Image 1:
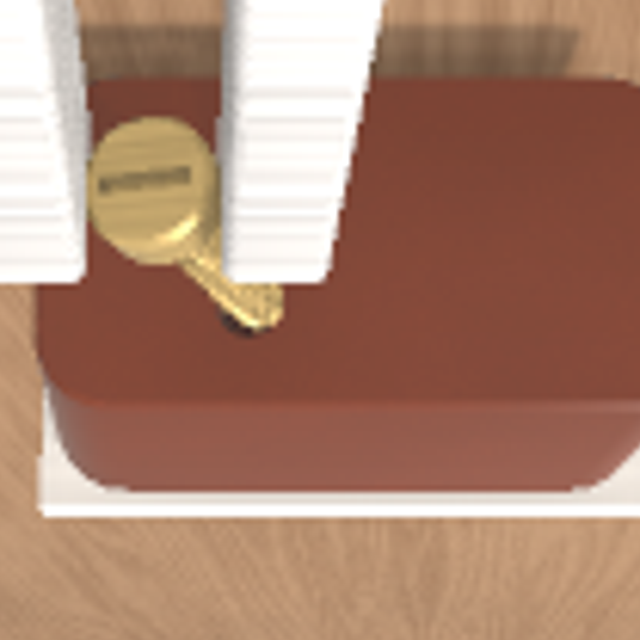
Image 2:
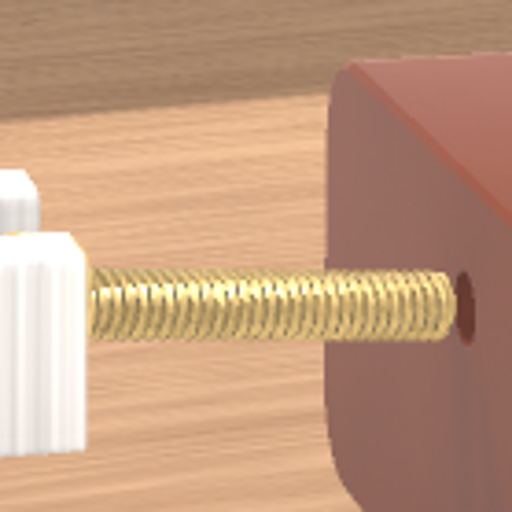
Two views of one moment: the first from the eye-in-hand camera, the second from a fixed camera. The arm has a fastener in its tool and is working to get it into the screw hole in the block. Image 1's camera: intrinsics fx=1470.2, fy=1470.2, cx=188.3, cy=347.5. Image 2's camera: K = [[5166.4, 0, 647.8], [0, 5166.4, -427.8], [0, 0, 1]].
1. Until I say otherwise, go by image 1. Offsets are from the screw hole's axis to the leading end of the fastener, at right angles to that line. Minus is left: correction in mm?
-1 mm
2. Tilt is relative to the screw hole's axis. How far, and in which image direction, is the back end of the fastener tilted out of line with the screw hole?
14.5° to the left
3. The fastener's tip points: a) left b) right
b
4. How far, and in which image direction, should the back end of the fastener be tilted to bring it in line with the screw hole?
14.5° to the right
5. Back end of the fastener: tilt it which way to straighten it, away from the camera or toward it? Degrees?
Away from the camera, 10.4°
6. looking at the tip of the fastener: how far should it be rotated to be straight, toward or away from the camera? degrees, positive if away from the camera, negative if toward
-10.4°
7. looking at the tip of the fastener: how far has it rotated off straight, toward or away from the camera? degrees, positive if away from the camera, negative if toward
+10.4°
